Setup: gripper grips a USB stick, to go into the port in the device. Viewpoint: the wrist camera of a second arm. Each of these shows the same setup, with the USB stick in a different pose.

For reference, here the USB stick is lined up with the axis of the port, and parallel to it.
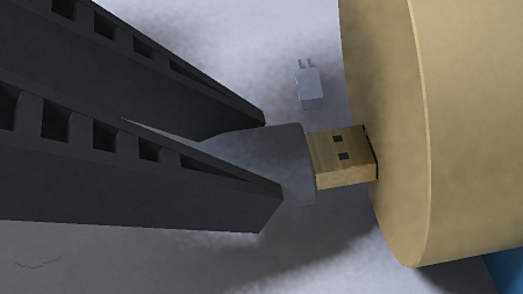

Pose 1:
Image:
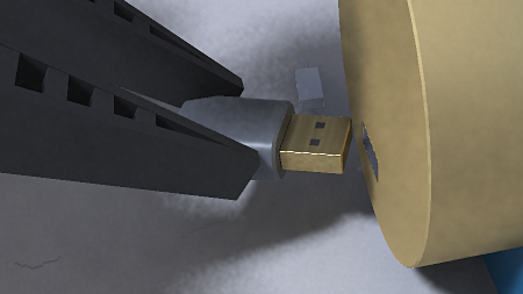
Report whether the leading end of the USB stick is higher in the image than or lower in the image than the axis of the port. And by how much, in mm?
Higher, 2 mm
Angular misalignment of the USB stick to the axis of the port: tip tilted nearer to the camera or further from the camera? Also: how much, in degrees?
Nearer, 18 degrees
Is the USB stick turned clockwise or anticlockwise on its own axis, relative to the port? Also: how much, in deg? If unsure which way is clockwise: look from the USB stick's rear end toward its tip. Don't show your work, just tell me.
Anticlockwise, 2 degrees
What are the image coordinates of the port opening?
[370, 151]
